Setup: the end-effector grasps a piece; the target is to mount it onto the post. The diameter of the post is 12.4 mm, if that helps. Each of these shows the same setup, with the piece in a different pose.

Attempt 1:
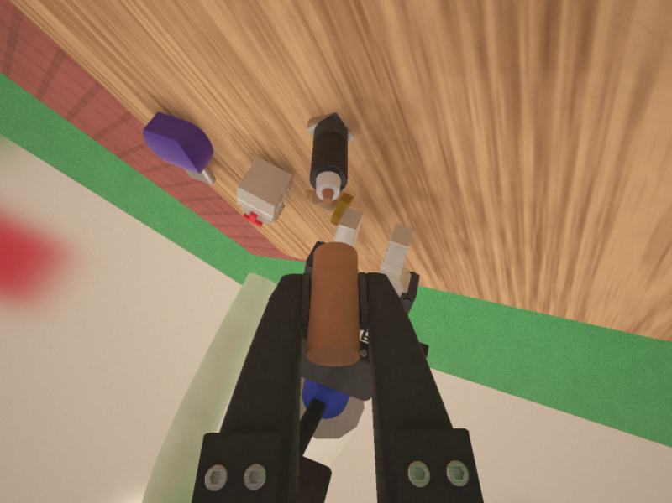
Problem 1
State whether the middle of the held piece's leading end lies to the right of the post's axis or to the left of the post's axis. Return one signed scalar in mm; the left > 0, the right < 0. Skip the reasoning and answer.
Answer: -4.3
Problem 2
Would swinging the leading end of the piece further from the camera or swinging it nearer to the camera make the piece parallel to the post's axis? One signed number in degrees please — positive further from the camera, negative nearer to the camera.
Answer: -1
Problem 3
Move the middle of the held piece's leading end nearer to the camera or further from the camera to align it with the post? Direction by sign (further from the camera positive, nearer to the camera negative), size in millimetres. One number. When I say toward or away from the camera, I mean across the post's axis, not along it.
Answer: 13.0
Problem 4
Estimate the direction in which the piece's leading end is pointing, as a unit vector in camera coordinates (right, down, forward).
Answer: [0.02, -0.79, 0.61]

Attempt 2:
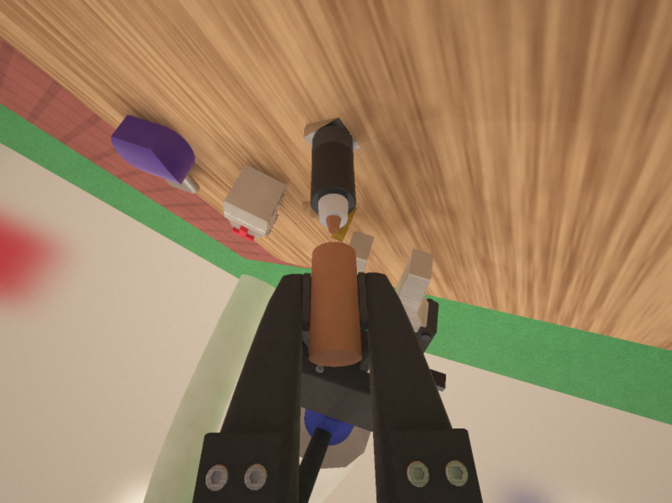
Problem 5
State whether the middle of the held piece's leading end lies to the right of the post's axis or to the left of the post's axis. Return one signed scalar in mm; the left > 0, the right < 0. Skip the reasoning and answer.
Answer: 0.0
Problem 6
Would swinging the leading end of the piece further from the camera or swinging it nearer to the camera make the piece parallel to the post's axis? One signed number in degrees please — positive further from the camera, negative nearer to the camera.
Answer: 0
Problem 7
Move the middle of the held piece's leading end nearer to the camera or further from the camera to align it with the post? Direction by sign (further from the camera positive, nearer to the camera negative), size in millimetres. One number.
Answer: 0.0
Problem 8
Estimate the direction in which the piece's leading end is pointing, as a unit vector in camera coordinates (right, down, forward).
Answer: [-0.01, -0.82, 0.58]

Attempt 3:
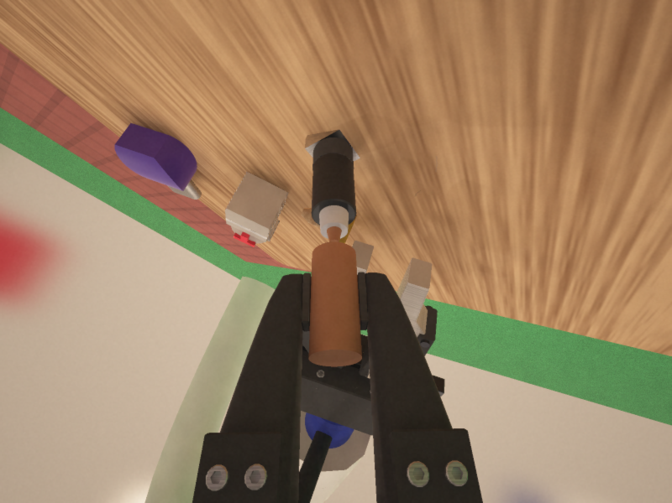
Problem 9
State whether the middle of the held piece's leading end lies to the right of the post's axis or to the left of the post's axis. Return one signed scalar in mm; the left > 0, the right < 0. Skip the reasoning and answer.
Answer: 0.2
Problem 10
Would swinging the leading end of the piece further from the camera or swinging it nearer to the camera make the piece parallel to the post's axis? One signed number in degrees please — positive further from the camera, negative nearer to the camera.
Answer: 0
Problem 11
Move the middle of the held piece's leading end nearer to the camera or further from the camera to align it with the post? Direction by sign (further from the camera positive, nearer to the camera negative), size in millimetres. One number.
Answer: 5.0
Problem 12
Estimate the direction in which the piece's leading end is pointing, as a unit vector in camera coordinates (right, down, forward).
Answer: [-0.01, -0.82, 0.58]

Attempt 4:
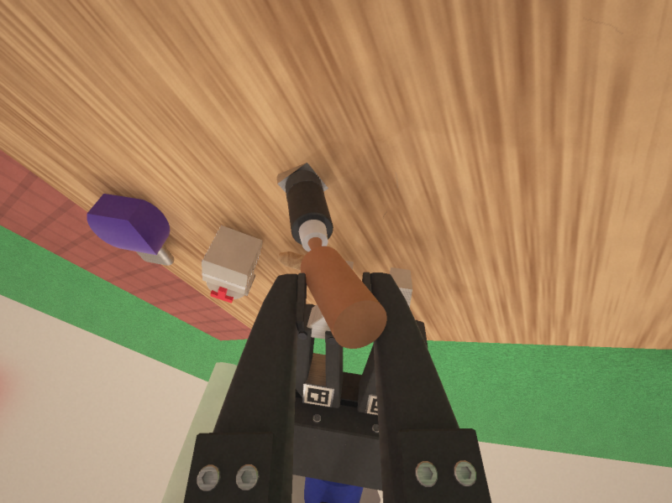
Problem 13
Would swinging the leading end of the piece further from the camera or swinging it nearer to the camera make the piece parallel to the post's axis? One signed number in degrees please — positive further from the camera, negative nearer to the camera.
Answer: -14
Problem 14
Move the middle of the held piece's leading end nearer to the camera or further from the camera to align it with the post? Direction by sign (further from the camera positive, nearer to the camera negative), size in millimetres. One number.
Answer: 4.6
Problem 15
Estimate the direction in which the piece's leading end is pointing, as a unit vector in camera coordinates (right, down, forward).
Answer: [-0.32, -0.40, 0.86]

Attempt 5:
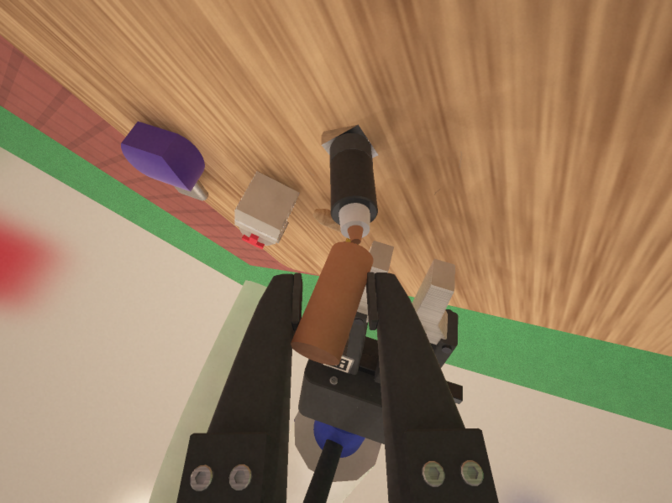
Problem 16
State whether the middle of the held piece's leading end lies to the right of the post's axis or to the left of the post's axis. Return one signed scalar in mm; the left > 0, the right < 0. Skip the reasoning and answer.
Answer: 1.6
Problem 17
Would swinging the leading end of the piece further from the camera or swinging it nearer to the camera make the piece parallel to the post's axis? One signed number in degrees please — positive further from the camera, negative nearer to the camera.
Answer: 1
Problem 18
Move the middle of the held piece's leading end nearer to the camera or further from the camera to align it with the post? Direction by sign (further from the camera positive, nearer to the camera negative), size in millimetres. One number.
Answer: -0.6
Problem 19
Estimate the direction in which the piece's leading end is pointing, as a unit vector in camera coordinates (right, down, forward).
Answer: [0.33, -0.79, 0.52]

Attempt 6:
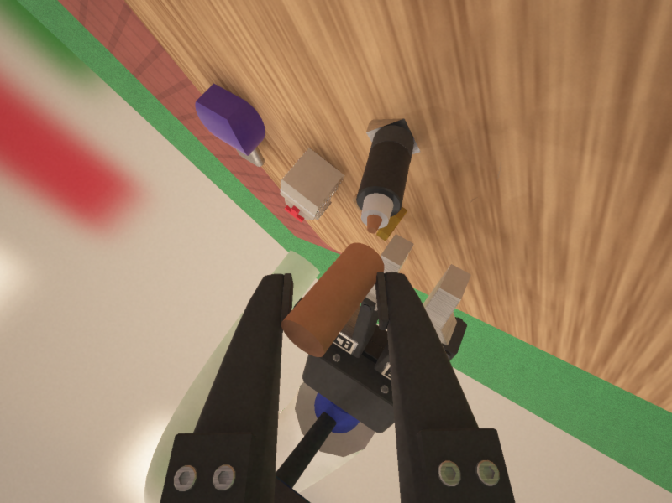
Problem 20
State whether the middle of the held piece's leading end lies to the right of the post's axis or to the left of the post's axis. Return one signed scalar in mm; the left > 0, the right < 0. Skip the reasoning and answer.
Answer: -0.1
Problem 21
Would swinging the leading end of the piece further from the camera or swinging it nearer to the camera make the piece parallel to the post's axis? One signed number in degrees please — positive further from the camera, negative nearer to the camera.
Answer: -7
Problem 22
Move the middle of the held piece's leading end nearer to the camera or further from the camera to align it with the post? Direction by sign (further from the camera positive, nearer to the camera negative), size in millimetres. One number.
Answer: 0.0
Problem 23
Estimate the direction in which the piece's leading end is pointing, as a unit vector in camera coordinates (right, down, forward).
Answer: [0.55, -0.61, 0.57]
